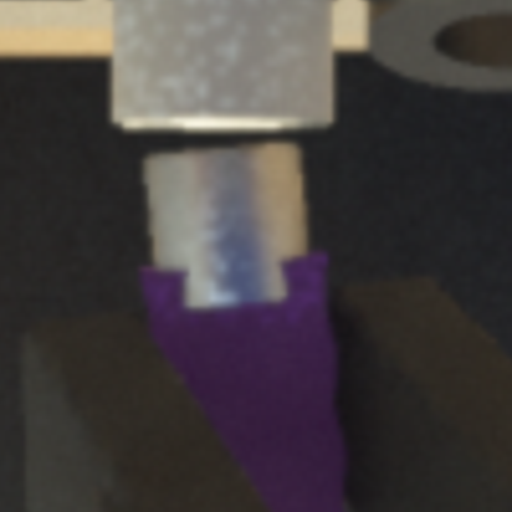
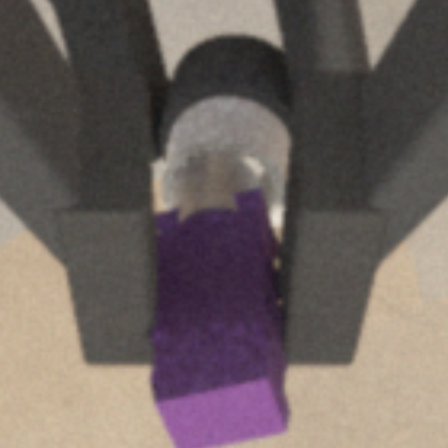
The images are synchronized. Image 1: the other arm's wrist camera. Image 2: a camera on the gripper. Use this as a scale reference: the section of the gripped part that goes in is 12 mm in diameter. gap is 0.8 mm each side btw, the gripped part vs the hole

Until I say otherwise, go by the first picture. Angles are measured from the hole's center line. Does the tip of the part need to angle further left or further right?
Further right
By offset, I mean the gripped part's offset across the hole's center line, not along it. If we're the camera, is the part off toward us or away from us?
toward us
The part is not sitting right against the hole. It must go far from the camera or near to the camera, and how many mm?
Far from the camera, by 2.6 mm.
